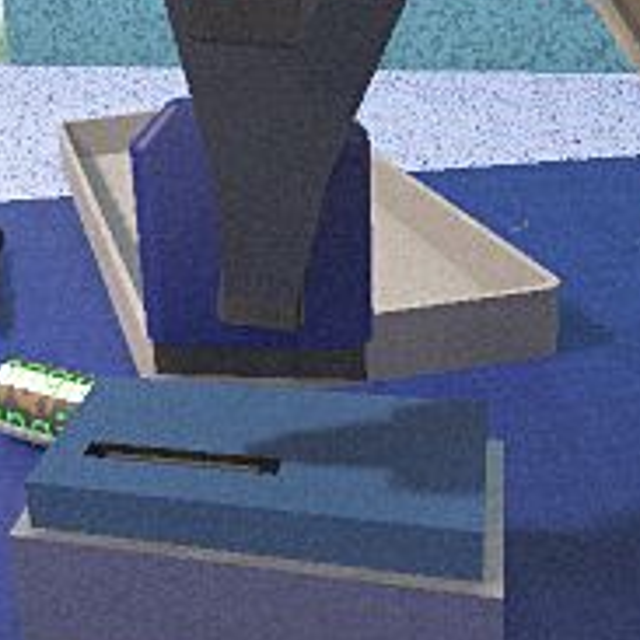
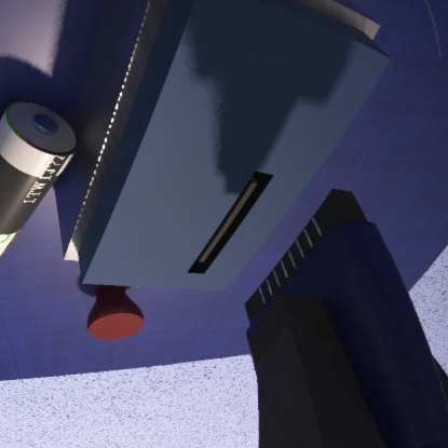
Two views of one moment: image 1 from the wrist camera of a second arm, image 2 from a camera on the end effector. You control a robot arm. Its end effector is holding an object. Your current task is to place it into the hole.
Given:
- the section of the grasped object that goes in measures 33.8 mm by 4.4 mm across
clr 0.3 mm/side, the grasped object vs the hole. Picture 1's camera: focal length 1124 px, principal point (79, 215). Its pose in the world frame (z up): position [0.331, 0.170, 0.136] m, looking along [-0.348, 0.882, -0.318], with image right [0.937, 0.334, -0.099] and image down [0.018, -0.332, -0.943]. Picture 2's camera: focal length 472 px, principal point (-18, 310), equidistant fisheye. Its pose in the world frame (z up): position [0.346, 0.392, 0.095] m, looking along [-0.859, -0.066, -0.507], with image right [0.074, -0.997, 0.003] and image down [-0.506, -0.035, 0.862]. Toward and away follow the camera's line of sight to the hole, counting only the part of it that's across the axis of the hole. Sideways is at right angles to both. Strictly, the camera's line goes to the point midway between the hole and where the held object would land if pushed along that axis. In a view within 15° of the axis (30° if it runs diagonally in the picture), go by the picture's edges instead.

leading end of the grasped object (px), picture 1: (259, 371)
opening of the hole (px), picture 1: (180, 457)
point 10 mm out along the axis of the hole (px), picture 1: (176, 405)
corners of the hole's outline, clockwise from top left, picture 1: (91, 441), (282, 459), (277, 475), (82, 455)
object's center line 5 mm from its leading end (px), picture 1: (258, 344)
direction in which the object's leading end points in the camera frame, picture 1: [0.10, 0.94, 0.31]
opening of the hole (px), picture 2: (227, 228)
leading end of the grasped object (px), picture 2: (293, 254)
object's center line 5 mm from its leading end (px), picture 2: (302, 277)
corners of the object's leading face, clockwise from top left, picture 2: (332, 187), (351, 190), (261, 303), (243, 303)
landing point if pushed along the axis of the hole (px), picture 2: (260, 181)
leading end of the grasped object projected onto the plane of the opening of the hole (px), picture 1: (265, 467)
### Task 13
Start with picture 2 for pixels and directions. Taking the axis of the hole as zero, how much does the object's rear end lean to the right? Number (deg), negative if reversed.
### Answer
-0.3
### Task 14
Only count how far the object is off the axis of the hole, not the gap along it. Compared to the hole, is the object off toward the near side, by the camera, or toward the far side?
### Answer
Toward the near side, 10.1 mm.
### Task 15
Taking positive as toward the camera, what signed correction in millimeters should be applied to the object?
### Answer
-10.1 mm
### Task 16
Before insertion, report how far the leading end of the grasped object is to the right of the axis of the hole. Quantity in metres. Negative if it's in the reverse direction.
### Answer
0.0107
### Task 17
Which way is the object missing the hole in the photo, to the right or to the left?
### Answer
It's missing it to the right.
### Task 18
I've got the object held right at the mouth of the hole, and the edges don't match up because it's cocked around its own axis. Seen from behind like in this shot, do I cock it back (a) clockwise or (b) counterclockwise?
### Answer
a
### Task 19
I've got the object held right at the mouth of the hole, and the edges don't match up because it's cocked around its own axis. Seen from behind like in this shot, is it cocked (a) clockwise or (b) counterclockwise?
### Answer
b
